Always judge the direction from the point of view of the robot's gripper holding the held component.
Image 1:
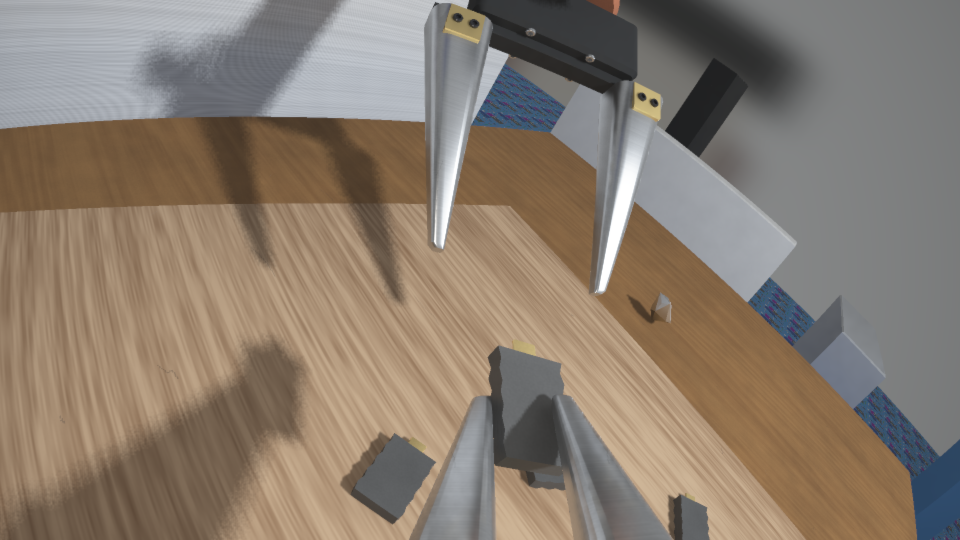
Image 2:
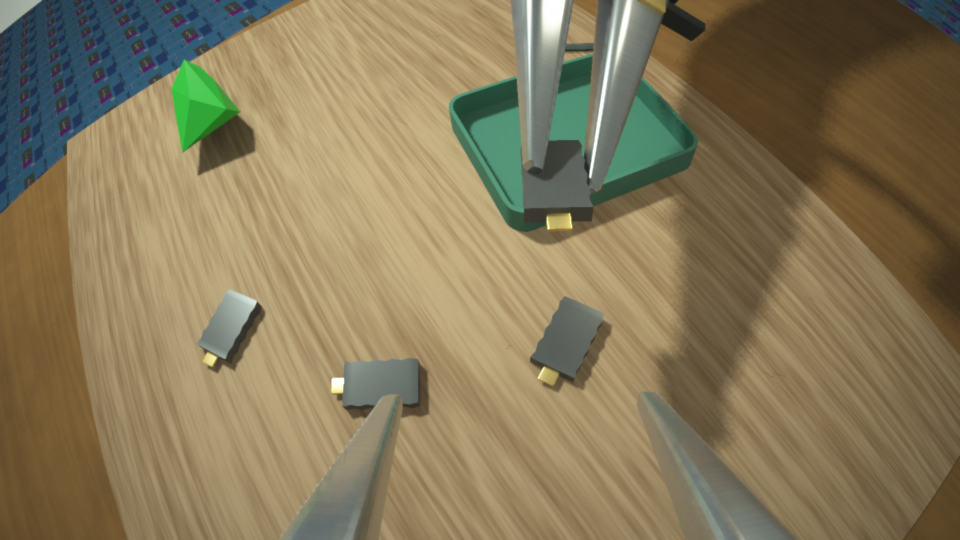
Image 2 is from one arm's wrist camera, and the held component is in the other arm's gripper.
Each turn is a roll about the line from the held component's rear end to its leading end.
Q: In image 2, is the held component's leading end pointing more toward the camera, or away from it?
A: toward
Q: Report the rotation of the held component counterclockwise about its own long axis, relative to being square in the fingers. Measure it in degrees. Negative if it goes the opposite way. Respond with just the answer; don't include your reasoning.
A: -28
